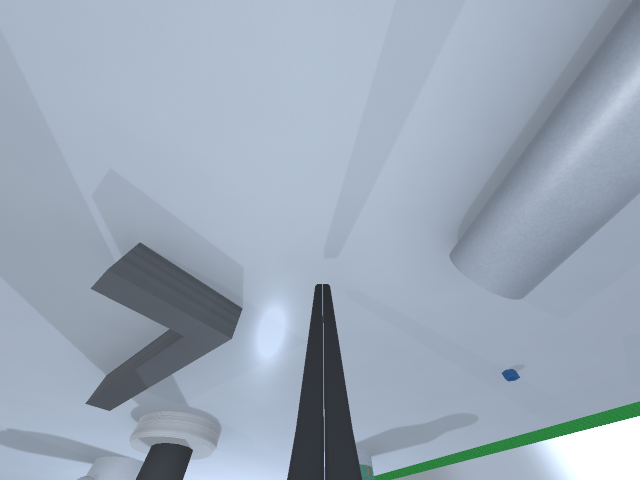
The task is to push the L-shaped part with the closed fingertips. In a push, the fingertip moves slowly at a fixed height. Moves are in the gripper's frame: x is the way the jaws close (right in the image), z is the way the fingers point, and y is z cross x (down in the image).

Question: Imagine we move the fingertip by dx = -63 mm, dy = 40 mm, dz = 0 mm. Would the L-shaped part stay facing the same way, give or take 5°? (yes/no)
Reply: yes

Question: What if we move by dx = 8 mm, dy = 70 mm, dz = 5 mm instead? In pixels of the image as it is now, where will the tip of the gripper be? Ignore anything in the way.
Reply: (333, 349)
